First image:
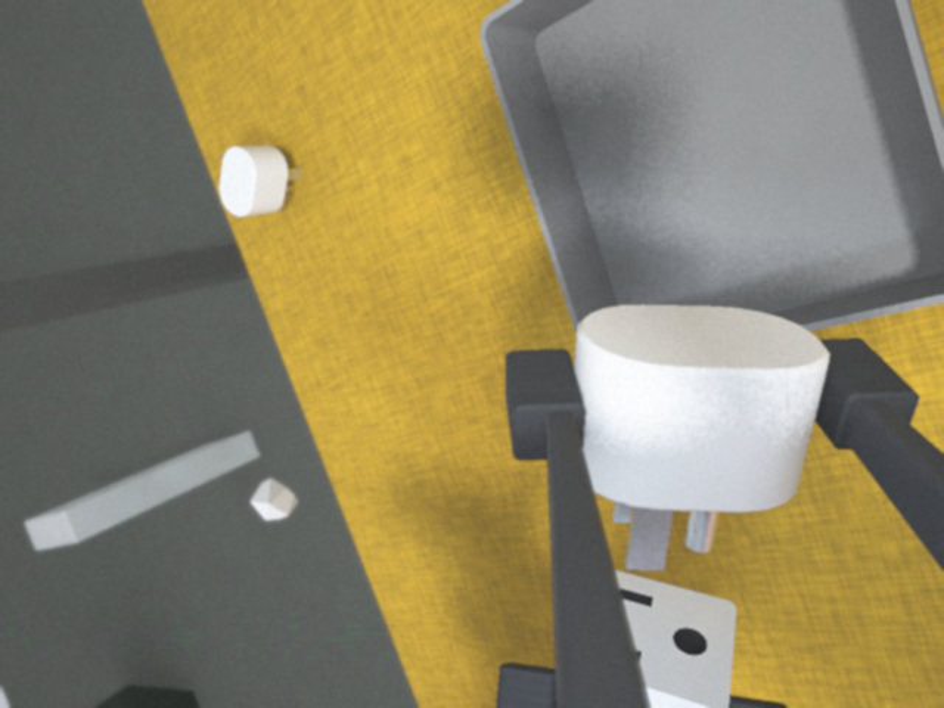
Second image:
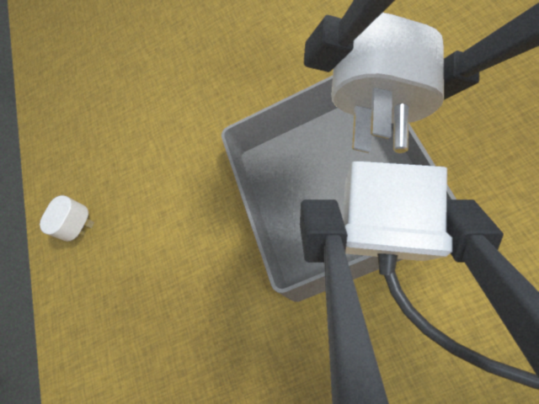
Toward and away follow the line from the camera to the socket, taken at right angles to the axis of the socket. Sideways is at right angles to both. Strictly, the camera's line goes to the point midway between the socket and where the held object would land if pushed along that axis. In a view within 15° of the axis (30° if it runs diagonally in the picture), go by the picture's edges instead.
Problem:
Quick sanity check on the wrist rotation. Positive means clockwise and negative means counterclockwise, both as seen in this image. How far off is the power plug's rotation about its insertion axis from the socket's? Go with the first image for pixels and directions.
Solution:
-20°
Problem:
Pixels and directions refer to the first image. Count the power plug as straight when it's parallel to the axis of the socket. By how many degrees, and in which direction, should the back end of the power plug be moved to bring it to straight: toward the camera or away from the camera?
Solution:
5°, toward the camera
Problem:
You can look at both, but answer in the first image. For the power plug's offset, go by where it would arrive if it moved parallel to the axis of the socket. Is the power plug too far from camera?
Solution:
Yes
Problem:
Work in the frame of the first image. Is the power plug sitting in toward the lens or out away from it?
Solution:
out
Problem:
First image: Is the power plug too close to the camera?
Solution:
No.
